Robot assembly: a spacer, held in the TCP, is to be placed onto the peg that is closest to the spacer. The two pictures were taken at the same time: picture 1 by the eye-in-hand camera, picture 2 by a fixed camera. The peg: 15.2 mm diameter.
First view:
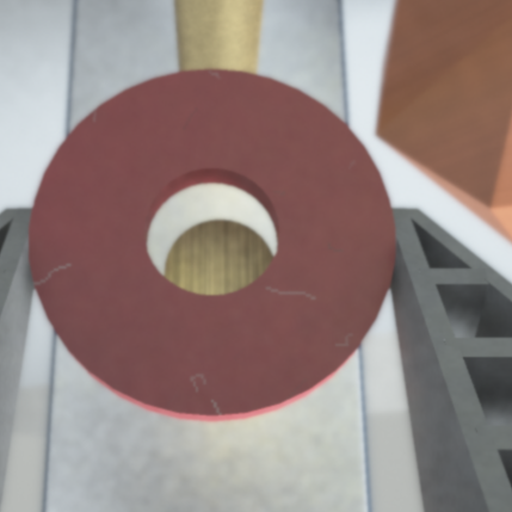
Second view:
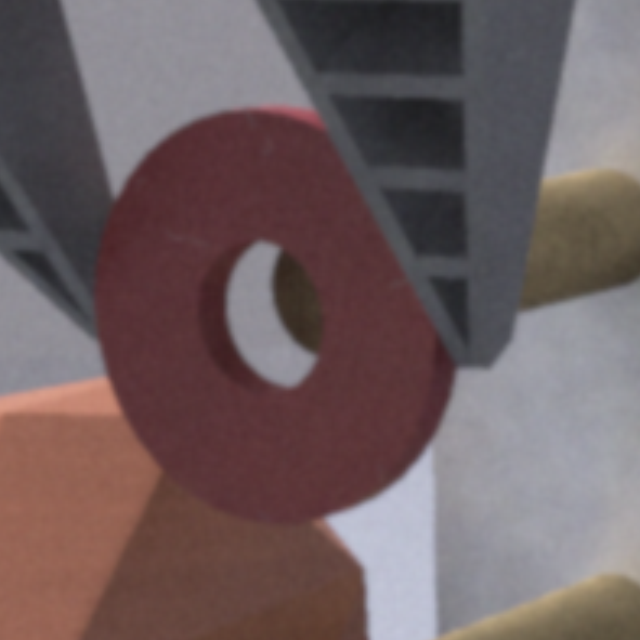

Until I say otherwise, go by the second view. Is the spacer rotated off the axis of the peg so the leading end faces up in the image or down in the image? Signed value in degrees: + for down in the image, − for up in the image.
0

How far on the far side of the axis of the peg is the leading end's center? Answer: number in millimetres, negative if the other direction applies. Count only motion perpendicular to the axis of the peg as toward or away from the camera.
-0.8
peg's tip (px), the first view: (220, 271)
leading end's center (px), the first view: (212, 243)
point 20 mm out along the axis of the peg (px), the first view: (221, 220)
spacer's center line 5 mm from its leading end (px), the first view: (212, 230)
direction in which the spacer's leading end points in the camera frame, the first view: [0.00, 0.35, 0.94]
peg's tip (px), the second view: (327, 290)
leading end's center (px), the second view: (288, 311)
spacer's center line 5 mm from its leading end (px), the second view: (260, 318)
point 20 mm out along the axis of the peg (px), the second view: (216, 315)
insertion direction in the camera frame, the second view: [0.47, -0.11, 0.87]
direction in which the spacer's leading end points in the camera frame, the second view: [0.47, -0.11, 0.87]
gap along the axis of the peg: 8.9 mm
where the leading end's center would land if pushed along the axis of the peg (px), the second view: (336, 300)
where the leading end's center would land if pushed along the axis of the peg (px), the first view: (212, 264)
